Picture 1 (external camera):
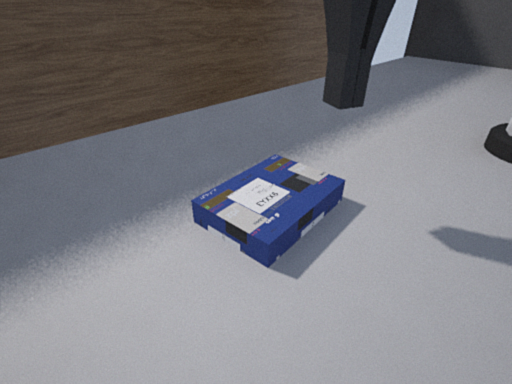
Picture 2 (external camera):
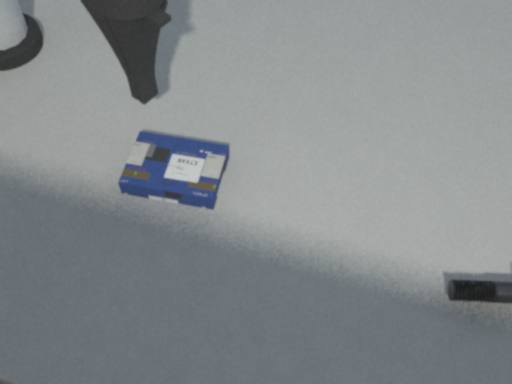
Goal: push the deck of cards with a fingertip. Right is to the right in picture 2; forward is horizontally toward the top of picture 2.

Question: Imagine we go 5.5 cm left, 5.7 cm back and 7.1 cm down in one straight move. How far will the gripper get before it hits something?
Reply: All the way
